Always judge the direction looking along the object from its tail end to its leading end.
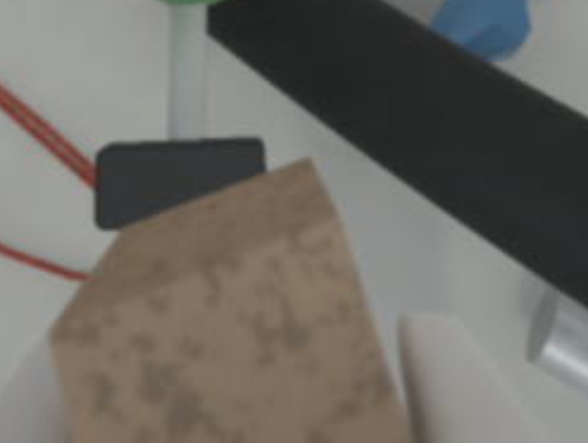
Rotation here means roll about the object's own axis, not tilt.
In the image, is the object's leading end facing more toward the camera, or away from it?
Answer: away
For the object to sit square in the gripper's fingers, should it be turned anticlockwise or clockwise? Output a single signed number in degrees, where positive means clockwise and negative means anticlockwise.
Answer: +19
